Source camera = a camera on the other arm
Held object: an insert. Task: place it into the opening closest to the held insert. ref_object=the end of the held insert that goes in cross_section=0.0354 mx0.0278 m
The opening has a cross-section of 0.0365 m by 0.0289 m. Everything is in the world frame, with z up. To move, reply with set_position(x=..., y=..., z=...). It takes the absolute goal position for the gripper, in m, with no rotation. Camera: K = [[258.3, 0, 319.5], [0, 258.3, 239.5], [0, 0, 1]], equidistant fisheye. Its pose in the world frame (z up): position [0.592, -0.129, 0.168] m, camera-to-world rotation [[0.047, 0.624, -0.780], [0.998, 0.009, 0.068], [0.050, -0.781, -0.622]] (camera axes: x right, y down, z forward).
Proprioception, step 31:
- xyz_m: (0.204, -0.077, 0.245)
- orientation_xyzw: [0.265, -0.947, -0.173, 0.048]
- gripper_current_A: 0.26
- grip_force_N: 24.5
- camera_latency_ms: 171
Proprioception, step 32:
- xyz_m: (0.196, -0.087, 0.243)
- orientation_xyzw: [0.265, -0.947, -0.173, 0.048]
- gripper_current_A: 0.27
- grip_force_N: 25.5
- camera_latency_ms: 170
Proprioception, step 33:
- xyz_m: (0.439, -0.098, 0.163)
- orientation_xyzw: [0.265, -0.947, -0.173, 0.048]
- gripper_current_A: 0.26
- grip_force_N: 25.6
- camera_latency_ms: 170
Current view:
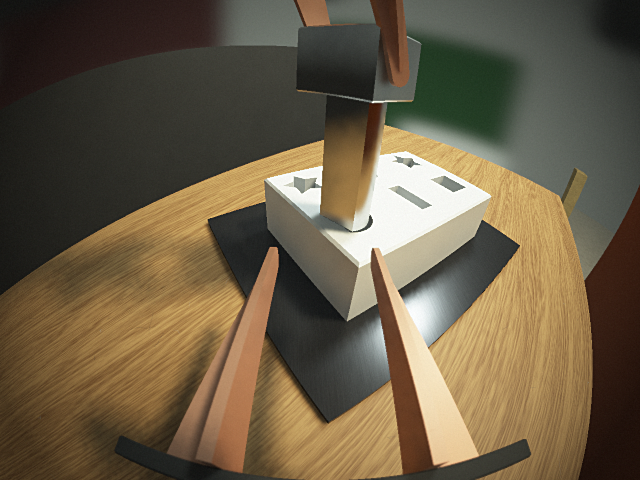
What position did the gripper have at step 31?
(0.204, -0.077, 0.245)
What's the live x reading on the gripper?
0.439
